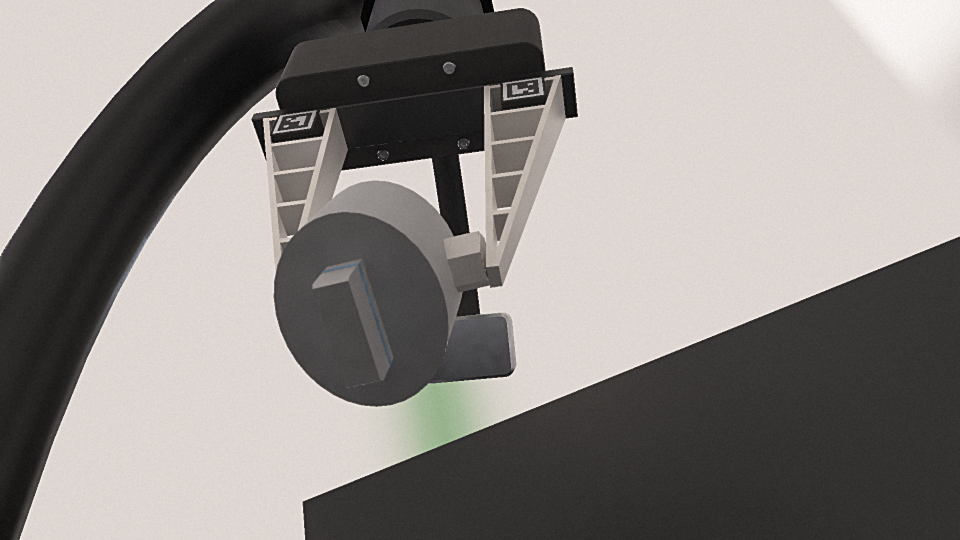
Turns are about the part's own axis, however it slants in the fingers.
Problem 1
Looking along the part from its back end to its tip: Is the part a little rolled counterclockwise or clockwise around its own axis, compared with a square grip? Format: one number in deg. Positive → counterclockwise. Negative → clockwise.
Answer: -6
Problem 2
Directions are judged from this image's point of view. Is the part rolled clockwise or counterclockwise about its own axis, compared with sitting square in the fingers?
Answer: Counterclockwise
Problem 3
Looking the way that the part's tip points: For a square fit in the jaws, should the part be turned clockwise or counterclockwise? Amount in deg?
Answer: 6 degrees counterclockwise
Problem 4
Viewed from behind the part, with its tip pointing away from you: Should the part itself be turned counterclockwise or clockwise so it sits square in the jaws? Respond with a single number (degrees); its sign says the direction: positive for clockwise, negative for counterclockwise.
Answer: -6
